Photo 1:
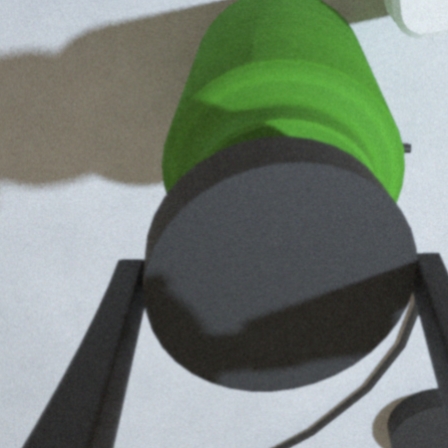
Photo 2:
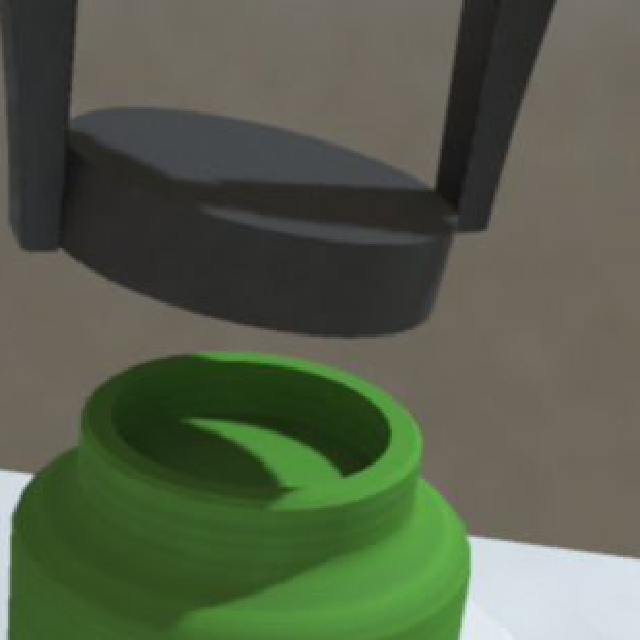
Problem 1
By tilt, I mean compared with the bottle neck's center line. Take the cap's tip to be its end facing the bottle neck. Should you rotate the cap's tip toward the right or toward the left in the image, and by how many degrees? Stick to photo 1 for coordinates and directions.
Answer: Toward the right, 10°

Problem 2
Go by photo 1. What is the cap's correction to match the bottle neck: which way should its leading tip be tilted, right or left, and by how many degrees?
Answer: Right, 10 degrees

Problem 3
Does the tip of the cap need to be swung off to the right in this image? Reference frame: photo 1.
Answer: Yes.

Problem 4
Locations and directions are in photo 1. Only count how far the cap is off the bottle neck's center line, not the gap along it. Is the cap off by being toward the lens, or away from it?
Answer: Toward the lens, 3.5 mm.

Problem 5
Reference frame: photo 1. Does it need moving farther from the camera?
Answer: Yes.

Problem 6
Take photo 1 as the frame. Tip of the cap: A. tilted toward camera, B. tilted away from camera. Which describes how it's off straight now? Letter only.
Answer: B

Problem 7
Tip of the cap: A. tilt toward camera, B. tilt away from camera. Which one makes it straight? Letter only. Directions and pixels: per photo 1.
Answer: A

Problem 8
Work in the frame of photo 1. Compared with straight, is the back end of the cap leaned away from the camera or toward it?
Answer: Toward the camera

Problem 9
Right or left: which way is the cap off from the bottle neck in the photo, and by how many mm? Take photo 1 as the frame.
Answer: Left, 2.8 mm

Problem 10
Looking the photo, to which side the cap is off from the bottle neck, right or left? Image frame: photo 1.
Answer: Left

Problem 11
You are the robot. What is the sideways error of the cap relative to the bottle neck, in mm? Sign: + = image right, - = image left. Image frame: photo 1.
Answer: -2.8 mm
